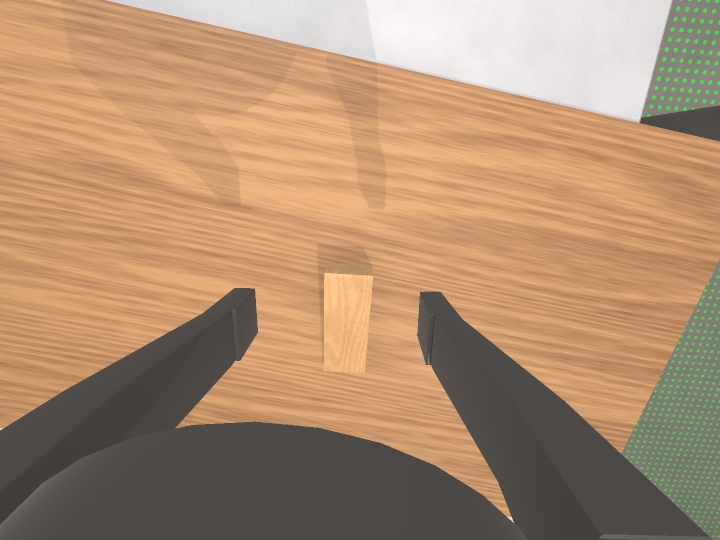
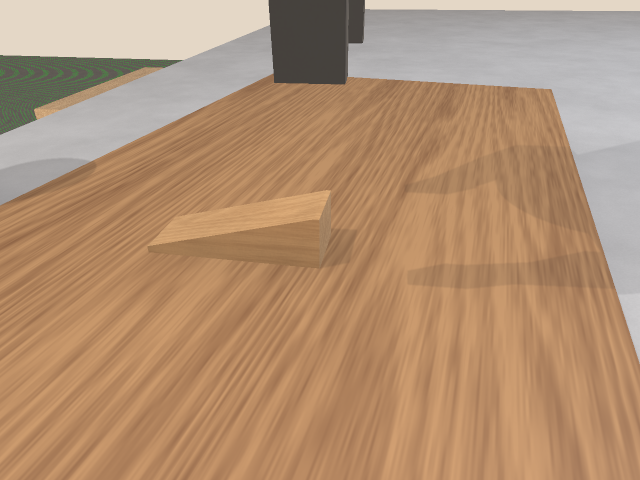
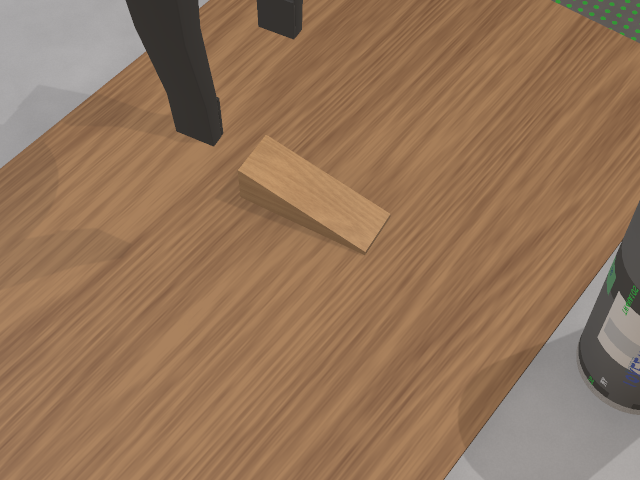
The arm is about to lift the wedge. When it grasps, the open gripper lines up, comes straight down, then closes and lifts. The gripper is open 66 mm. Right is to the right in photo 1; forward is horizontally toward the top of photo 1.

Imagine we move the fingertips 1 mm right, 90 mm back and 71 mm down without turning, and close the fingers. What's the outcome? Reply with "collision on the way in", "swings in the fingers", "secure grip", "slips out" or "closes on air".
closes on air
